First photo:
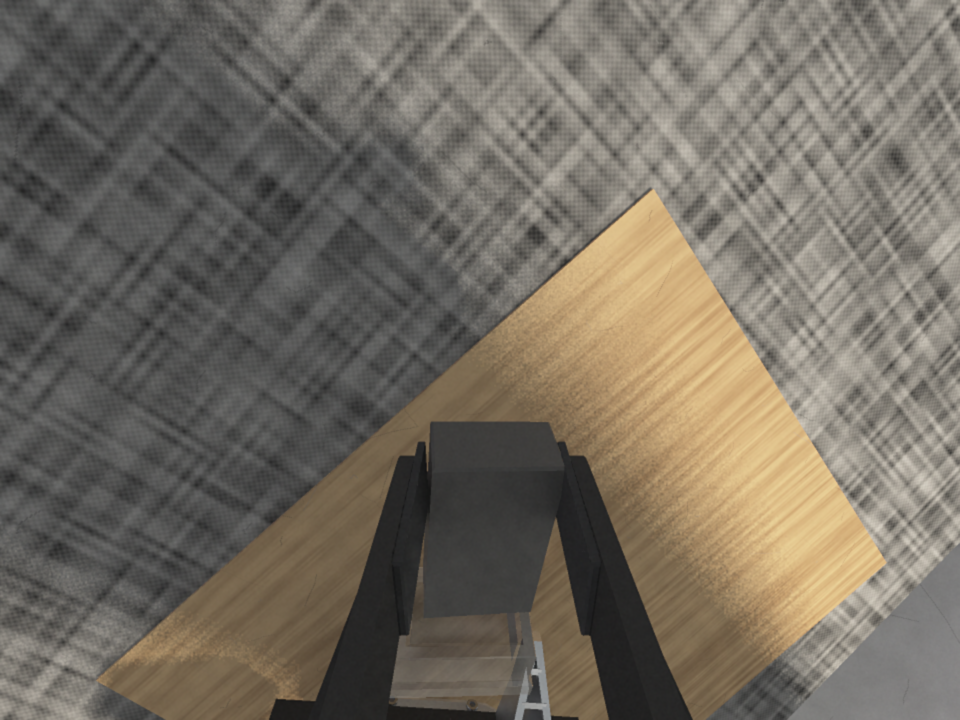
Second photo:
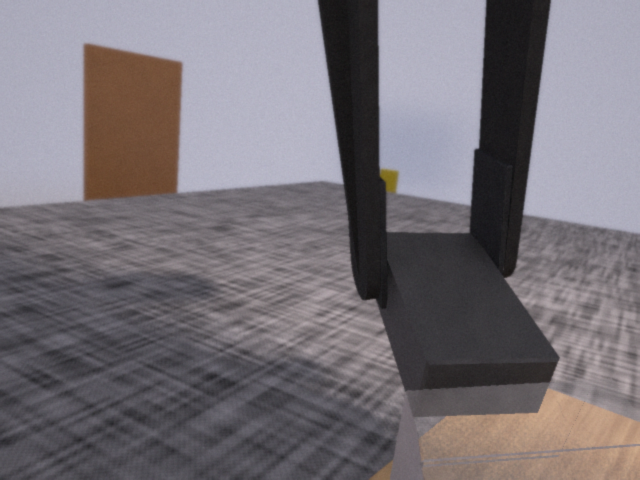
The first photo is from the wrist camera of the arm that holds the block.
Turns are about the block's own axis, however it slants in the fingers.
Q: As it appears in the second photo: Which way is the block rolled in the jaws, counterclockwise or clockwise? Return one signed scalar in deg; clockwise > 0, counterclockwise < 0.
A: 7

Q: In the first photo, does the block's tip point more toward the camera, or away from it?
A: away
